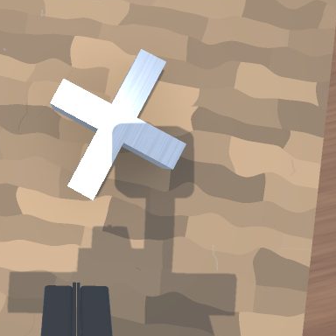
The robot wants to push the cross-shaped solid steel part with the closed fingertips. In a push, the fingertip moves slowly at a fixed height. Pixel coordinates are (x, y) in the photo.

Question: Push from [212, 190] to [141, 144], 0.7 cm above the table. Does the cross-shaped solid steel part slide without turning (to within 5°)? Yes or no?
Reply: Yes

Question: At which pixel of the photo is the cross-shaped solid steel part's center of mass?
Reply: [115, 125]

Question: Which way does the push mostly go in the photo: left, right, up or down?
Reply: left
